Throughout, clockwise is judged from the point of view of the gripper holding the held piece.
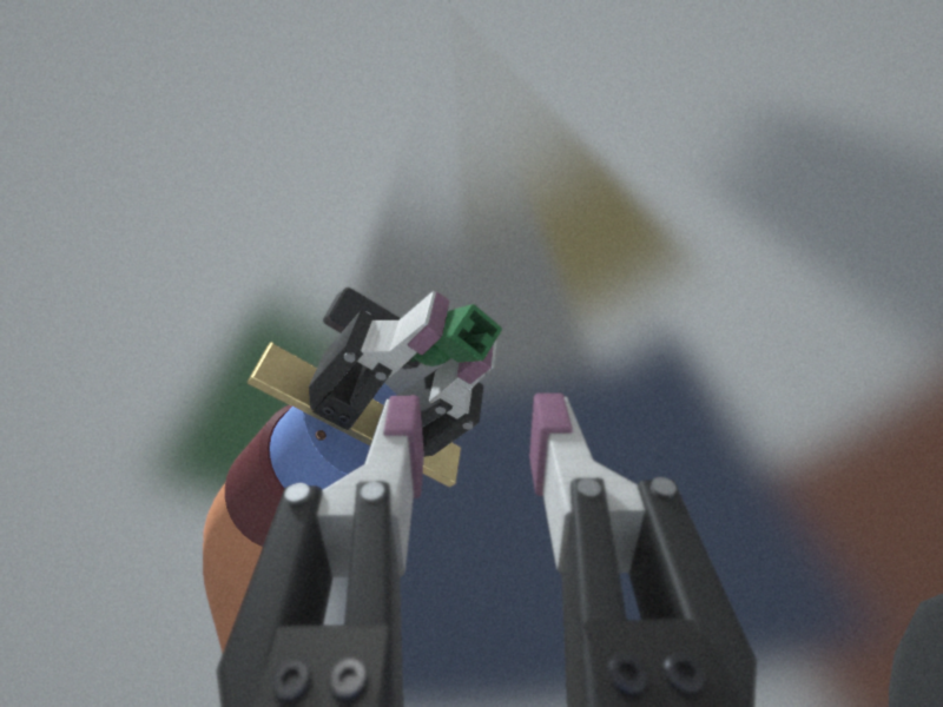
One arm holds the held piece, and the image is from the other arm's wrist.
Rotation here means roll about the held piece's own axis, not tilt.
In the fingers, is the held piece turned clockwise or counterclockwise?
Counterclockwise
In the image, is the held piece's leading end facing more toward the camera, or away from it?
Toward
